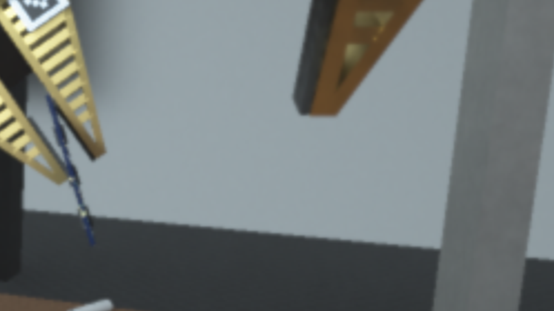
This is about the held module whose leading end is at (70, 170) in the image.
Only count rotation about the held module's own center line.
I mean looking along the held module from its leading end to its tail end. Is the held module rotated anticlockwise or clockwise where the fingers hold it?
clockwise
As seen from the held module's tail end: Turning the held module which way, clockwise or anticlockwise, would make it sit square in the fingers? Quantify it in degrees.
18° clockwise
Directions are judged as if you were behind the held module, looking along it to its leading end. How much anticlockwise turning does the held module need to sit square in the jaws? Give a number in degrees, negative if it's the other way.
-18
